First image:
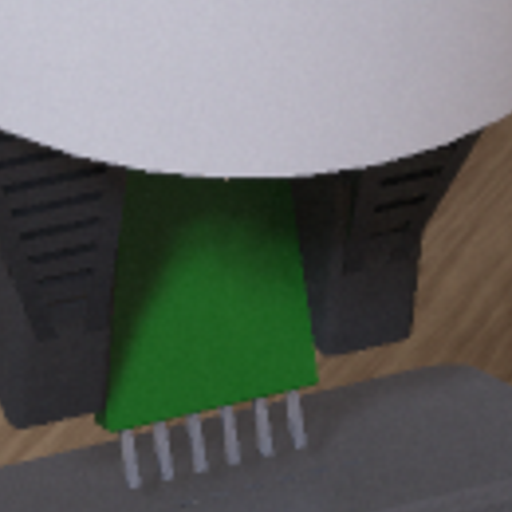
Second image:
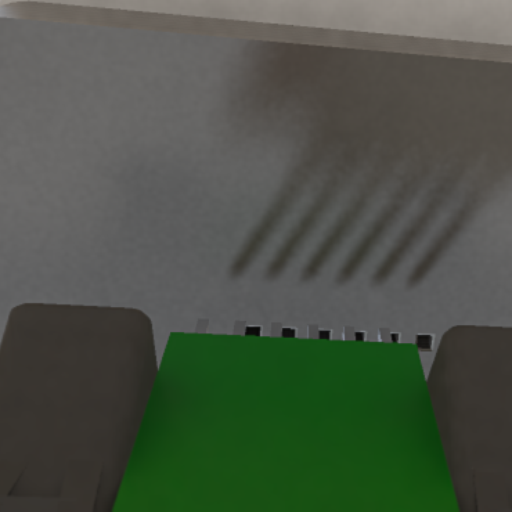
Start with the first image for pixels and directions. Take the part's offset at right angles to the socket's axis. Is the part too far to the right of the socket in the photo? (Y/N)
N
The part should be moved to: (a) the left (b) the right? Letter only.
b
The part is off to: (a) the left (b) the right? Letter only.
a
